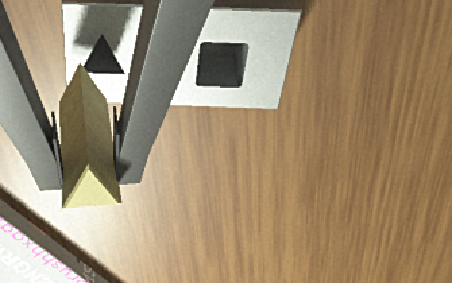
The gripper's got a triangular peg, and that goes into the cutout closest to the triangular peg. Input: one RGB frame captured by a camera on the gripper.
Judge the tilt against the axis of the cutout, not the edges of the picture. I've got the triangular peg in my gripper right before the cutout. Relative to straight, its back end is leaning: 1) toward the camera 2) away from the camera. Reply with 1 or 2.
1

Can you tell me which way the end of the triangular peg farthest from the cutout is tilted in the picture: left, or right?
Right

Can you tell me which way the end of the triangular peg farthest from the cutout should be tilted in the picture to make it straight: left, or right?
Left

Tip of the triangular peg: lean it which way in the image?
Right

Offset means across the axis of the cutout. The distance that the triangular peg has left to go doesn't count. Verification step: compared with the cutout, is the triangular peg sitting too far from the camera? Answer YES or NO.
YES

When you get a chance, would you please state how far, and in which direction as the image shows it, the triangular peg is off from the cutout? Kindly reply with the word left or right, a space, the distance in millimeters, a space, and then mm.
left 6.3 mm

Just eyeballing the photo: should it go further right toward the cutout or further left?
It should go further right.
